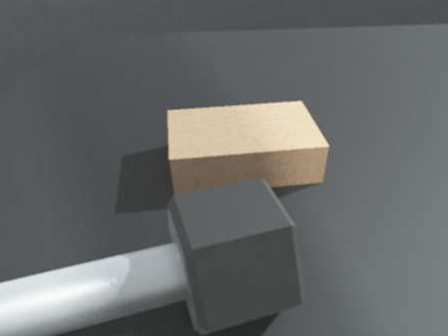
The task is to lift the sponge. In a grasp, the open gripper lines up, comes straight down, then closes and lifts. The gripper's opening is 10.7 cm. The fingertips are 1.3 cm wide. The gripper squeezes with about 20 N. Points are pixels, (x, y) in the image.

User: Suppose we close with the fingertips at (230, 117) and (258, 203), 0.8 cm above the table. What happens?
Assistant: It's held firmly, and lifts cleanly.
